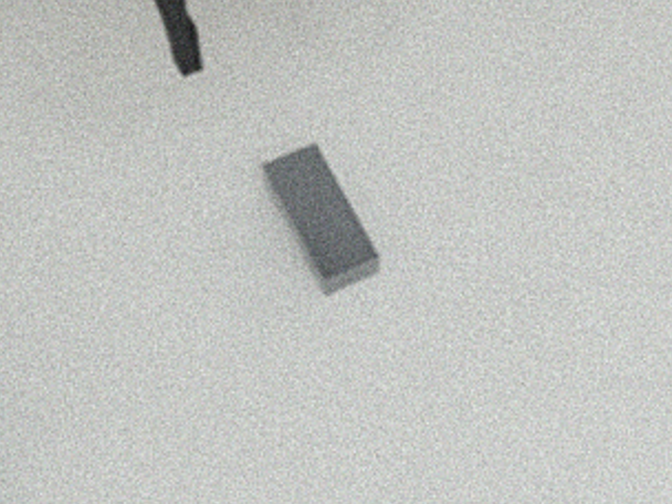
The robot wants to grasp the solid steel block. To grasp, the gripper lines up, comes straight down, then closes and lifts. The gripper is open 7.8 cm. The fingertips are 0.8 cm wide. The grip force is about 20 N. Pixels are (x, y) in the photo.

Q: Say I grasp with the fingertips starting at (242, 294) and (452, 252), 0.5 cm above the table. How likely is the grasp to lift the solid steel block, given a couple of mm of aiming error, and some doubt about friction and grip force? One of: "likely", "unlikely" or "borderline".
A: likely
